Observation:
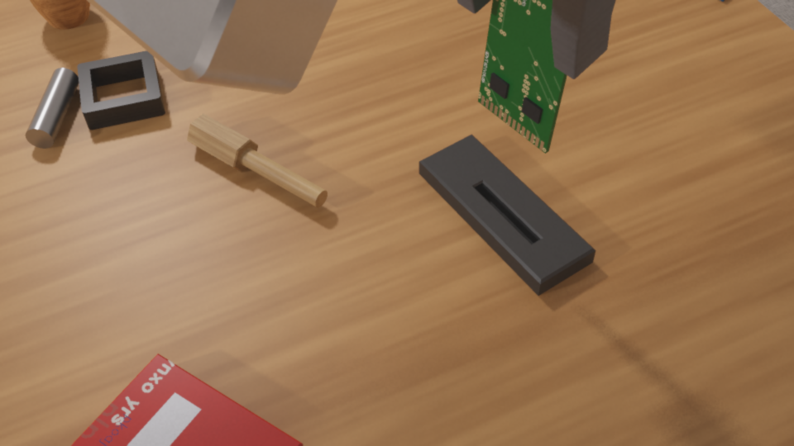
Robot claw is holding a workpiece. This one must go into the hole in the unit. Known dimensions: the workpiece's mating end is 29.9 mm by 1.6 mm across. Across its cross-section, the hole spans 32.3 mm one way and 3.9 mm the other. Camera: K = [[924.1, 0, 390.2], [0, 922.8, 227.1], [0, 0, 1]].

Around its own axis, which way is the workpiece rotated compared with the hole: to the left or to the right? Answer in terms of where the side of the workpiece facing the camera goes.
Right
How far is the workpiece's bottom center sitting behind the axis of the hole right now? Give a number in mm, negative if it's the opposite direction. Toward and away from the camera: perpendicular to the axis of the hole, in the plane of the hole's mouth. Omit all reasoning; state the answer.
-1.3
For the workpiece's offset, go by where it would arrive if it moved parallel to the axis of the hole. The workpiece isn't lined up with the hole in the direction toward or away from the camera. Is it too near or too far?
Too near
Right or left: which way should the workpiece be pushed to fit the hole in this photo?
It should be pushed to the right.
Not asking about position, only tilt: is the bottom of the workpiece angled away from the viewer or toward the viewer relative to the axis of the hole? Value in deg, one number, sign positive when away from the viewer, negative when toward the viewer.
-0.6
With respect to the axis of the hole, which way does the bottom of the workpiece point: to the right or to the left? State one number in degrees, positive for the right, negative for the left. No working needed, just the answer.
-3.5
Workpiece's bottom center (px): (512, 126)
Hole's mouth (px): (506, 211)
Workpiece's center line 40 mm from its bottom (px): (532, 24)
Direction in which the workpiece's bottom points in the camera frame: [-0.04, 0.64, 0.77]
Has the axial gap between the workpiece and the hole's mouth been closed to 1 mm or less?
No
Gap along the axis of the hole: 42.7 mm
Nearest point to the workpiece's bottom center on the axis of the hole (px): (516, 123)
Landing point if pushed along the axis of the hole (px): (503, 213)
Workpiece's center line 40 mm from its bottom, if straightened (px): (523, 24)
